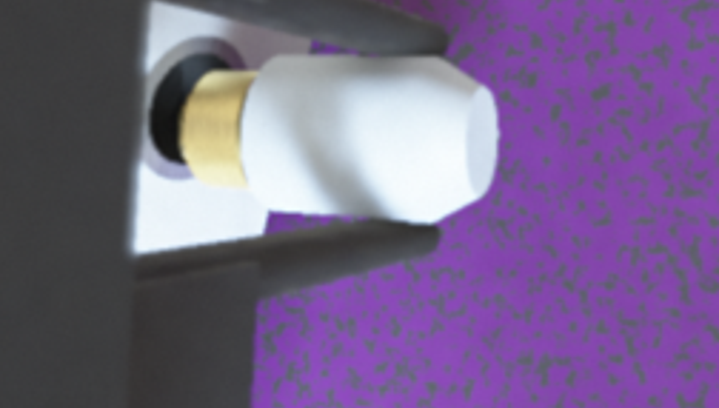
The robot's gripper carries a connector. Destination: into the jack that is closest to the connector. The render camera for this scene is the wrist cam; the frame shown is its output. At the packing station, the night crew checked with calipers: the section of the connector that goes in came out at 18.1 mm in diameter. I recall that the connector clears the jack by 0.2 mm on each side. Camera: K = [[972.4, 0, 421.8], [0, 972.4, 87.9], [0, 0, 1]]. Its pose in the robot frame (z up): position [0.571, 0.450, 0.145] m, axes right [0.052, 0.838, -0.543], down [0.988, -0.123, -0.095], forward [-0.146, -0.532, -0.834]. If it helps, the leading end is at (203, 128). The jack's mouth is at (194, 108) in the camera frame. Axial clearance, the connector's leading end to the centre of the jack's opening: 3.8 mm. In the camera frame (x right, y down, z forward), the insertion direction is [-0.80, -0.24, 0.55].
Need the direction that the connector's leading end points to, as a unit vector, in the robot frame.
[-0.13, -0.97, 0.21]

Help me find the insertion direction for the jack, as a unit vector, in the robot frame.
[-0.36, -0.93, 0.00]

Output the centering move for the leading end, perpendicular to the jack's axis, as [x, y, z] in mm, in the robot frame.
[-2.1, 0.8, -1.0]

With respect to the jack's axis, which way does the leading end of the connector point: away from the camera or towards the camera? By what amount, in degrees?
towards, 9.8 degrees

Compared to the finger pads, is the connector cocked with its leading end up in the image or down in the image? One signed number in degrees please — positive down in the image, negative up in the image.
0.0

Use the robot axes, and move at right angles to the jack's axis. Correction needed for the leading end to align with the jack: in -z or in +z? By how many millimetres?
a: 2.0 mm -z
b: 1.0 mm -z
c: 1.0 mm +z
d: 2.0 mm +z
b

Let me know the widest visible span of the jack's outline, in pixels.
117 px

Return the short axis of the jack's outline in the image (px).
84 px

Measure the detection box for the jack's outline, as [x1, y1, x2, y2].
[147, 52, 238, 164]

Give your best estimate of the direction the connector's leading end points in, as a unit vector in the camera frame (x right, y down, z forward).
[-0.93, -0.03, 0.35]

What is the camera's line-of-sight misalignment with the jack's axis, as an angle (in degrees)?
44.7 degrees

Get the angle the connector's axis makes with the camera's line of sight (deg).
56.6 degrees

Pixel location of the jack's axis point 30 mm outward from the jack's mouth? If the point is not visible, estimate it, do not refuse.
(337, 163)

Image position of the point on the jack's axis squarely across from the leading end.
(211, 115)

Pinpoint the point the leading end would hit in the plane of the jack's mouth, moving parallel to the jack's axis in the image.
(187, 122)

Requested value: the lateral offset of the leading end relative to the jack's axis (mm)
2.4 mm

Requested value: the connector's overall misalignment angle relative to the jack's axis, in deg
18.5 degrees
